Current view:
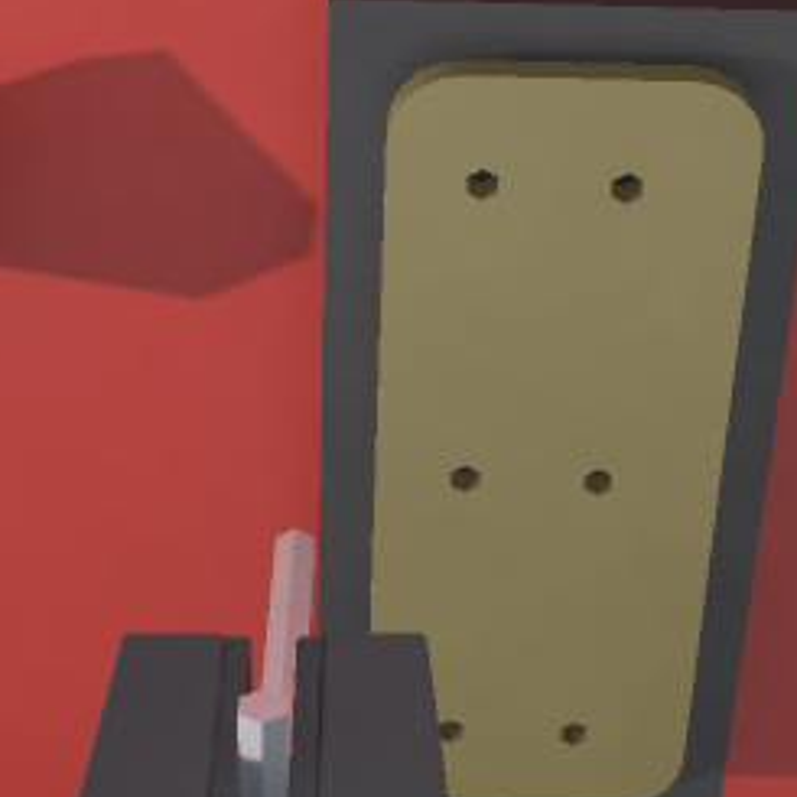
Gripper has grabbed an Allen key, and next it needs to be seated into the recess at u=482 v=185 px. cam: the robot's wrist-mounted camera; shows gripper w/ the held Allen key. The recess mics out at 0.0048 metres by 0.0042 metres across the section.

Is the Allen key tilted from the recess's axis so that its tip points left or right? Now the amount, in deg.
0°

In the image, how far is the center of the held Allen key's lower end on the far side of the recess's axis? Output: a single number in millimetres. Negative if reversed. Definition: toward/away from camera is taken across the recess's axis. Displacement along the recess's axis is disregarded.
-9

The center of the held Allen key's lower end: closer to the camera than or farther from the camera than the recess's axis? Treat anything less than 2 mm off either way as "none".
closer

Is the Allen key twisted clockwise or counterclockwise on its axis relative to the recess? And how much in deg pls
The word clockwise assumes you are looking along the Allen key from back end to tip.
Hard to tell from this view: probably between 11° clockwise and 18° counterclockwise. A closer look or another angle would help.

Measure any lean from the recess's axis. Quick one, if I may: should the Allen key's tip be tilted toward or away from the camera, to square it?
Toward

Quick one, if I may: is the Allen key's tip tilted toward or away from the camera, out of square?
Away

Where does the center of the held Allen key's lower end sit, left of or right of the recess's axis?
left

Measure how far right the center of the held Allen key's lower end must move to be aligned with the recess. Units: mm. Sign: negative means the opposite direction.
21
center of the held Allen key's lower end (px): [295, 545]
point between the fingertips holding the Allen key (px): [277, 736]
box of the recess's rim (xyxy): [466, 169, 498, 199]
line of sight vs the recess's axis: 31°
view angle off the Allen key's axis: 32°
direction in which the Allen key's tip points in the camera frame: [0.01, -0.38, 0.92]
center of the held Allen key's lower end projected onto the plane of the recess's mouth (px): [319, 124]
